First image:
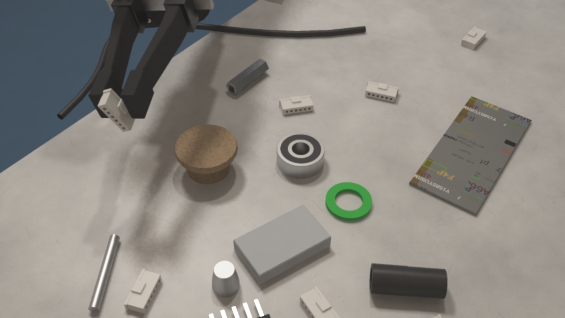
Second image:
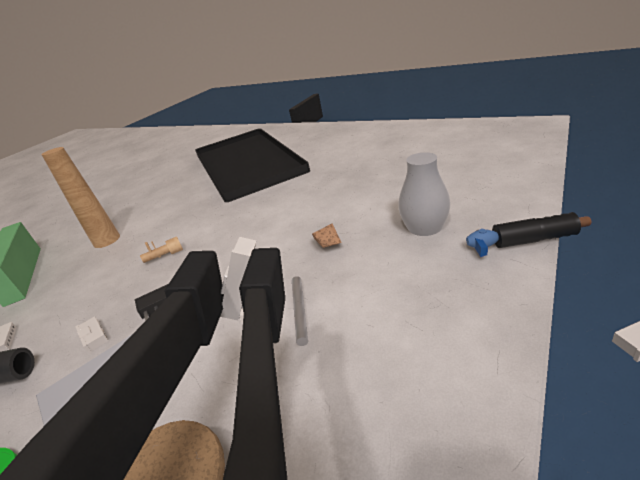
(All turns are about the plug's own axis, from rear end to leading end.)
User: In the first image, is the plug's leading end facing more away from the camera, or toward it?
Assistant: toward

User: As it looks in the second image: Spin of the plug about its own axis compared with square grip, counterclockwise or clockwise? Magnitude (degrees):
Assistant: clockwise, 18°

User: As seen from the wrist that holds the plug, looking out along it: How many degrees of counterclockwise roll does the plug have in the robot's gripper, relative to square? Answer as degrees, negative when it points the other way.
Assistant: -18

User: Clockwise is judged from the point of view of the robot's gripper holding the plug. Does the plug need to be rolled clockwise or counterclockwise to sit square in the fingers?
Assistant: counterclockwise
